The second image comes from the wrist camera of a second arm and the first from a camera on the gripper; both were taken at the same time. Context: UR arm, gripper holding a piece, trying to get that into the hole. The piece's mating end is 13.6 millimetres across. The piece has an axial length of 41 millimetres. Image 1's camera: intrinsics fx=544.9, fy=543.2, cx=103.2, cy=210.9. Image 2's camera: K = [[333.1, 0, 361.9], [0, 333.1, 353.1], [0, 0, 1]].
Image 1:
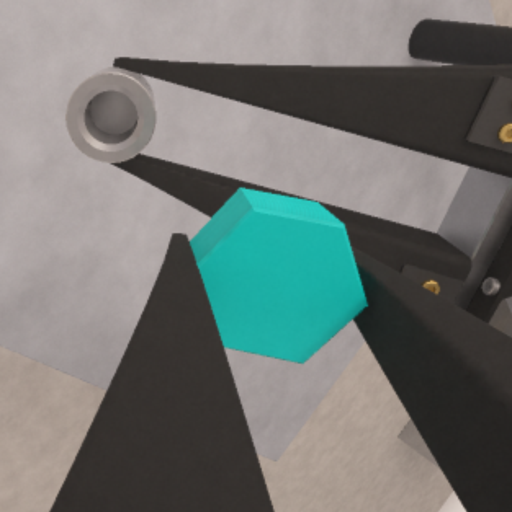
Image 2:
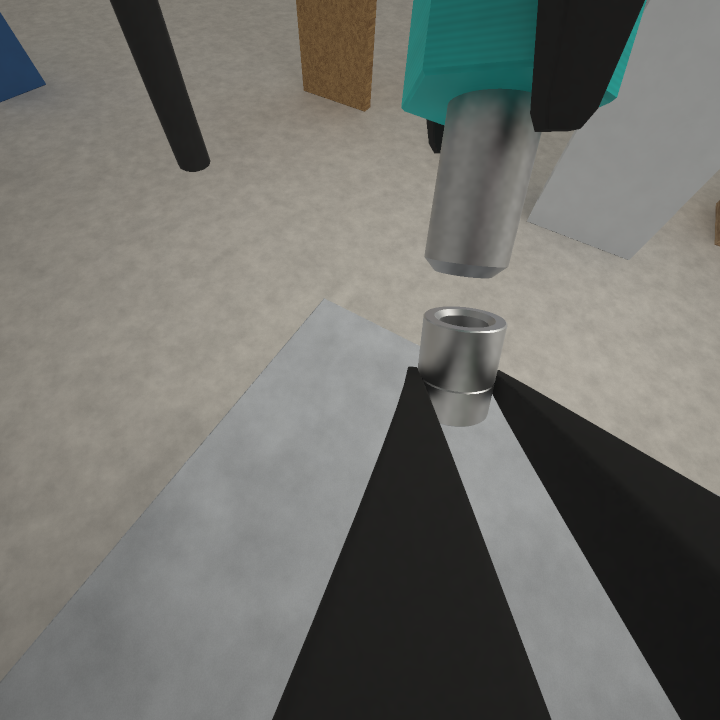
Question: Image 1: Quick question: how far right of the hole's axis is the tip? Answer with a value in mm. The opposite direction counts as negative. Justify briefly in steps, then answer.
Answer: Tip at [245, 225], hole at [110, 118]
Gap along the axis ≈ 19.6 mm
Pushed straight in, it lands at [233, 201]
Its miss has a component of 126.4 px right
Scale that way ≈ 3.78 px/mm
Offset = 126.4 / 3.78 = 33.4 mm
Answer: 33.4

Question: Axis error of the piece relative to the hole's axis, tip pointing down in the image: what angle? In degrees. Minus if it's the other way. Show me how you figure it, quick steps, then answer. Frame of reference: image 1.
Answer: Tip at [245, 225]
30 mm back along its center line: [267, 267]
If it were straight, that would be at [273, 278]
The difference has a component of 10.8 px up in the image
At about 5.02 px/mm, that's 10.8 / 5.02 = 2.2 mm
Its rear end leans asin(2.2 / 30) = 4° that way, so its tip points down in the image
Answer: 4

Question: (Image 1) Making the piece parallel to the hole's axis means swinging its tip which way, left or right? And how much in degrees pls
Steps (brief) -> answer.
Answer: Tip at [245, 225]
30 mm back along its center line: [267, 267]
If it were straight, that would be at [273, 278]
The difference has a component of 6.3 px left
At about 5.57 px/mm, that's 6.3 / 5.57 = 1.1 mm
Its rear end leans asin(1.1 / 30) = 2° that way, so its tip points right
Answer: 2 degrees left

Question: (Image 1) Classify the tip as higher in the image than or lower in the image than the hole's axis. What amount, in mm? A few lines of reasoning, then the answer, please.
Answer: Tip at [245, 225], hole at [110, 118]
Gap along the axis ≈ 19.6 mm
Pushed straight in, it lands at [233, 201]
Its miss has a component of 80.5 px down in the image
Scale that way ≈ 3.67 px/mm
Offset = 80.5 / 3.67 = 21.9 mm
Answer: 21.9 mm lower
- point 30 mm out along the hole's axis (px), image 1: [100, 139]
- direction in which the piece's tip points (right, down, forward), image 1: [0.12, -0.23, 0.97]
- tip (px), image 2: [462, 273]
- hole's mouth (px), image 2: [464, 317]
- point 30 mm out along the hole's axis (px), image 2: [482, 206]
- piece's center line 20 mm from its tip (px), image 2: [490, 134]
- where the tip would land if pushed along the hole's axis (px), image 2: [446, 376]
